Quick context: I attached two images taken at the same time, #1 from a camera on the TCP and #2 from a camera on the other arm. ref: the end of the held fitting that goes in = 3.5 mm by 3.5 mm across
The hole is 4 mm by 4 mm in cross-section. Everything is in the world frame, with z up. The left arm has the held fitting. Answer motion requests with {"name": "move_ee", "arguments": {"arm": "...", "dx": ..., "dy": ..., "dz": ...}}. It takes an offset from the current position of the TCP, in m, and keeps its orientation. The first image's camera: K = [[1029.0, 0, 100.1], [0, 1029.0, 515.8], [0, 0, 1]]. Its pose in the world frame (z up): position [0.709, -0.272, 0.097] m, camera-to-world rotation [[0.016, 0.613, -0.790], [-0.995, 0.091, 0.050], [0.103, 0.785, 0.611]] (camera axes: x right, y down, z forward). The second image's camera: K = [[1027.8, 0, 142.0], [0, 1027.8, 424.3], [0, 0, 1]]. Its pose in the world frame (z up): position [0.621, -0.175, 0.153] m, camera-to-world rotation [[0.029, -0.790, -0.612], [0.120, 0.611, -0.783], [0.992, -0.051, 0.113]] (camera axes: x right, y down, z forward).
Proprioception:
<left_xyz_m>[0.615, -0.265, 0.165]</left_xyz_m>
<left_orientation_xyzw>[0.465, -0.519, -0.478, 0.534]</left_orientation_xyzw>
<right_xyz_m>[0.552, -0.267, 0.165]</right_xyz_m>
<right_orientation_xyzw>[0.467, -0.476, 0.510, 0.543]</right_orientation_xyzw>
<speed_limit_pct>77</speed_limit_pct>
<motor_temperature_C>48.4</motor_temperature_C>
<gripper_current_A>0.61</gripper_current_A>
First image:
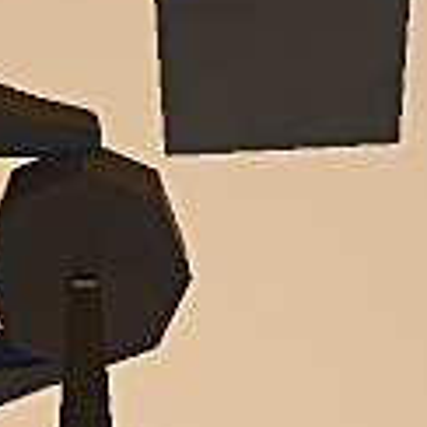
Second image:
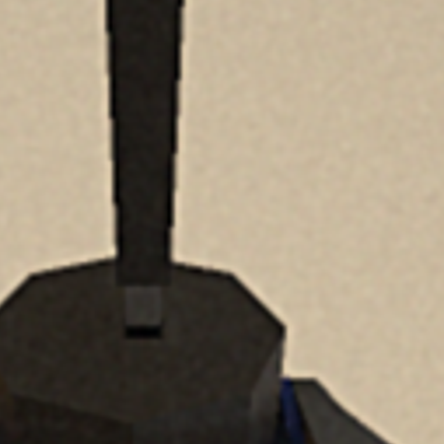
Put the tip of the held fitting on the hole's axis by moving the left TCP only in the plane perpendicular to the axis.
{"name": "move_ee", "arguments": {"arm": "left", "dx": 0.000, "dy": 0.000, "dz": 0.000}}
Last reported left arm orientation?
[0.465, -0.519, -0.478, 0.534]
